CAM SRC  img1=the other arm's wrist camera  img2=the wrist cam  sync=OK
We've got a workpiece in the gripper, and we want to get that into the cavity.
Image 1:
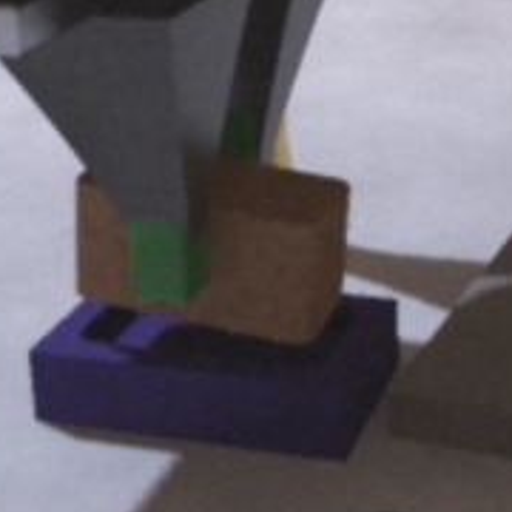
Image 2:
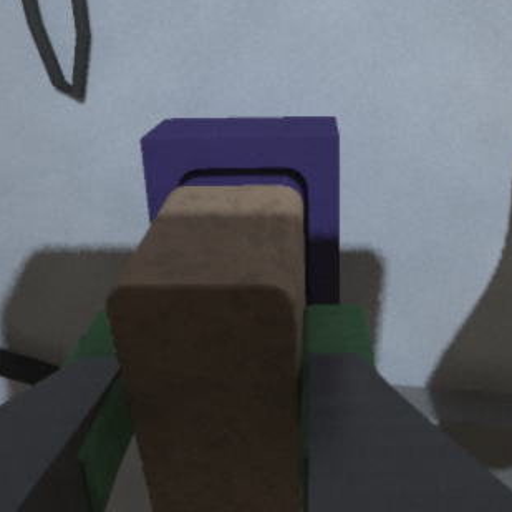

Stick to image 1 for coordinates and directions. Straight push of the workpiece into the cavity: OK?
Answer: No. Swing the workpiece's rear end 5° left and 4° farther from the camera, pivoting on its leading end. Shift the workpiece 1.1 mm right. Then slide it straight in.
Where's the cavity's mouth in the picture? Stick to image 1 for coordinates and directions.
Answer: x=218, y=323
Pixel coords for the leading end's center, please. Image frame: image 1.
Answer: x=210, y=293
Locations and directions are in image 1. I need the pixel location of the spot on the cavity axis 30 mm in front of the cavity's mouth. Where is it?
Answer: x=208, y=159
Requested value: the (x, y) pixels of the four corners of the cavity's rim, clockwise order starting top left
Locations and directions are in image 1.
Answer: x=71, y=339, x=129, y=283, x=360, y=308, x=321, y=369
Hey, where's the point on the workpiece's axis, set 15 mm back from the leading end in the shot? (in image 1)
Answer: x=213, y=214
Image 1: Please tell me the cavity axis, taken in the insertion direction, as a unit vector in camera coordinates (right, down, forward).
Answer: [0.02, 0.96, 0.29]
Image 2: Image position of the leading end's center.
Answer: x=243, y=296
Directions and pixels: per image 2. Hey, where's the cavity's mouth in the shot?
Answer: x=248, y=282
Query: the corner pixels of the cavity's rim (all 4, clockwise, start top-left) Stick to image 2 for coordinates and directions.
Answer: x=175, y=168, x=308, y=166, x=312, y=381, x=196, y=384
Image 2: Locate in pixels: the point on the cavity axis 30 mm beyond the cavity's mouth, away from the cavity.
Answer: x=211, y=446
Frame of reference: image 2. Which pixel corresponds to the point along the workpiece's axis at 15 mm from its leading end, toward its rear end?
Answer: x=225, y=378
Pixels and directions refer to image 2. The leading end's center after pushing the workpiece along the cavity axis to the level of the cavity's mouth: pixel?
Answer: x=248, y=276
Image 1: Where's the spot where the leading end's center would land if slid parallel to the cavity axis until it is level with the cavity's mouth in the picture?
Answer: x=212, y=322
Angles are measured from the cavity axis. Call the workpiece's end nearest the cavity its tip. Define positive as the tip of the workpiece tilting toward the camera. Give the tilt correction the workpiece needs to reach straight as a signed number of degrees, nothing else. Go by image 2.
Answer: -6
